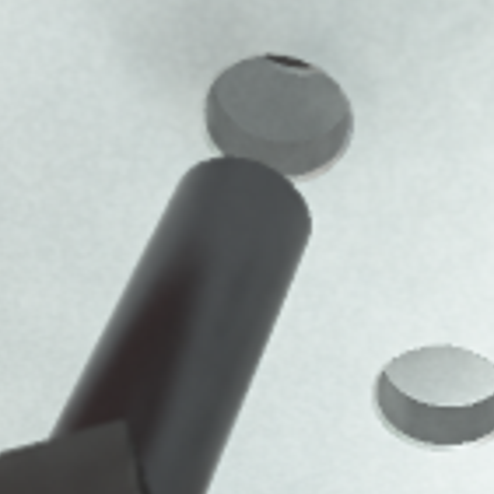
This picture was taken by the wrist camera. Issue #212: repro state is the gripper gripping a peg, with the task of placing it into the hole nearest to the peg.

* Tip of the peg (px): [241, 215]
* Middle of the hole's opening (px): [275, 120]
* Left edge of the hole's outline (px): [204, 104]
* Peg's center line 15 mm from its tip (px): [184, 340]
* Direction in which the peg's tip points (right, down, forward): [0.32, -0.61, 0.72]
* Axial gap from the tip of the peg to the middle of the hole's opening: 8 mm
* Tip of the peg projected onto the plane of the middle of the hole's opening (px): [255, 157]
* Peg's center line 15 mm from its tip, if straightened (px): [212, 336]
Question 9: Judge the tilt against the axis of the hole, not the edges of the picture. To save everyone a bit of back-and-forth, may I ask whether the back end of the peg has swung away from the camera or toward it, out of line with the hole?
Away
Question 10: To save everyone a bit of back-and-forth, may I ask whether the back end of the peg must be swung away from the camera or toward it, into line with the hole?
Toward
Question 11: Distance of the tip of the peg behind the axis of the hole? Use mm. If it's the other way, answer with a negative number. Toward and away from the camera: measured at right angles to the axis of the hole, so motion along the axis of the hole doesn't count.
4
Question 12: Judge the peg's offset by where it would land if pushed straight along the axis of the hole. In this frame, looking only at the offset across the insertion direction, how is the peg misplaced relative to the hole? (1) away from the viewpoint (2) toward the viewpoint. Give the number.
1
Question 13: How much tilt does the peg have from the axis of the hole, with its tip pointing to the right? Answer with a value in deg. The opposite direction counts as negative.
7
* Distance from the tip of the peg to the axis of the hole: 4 mm
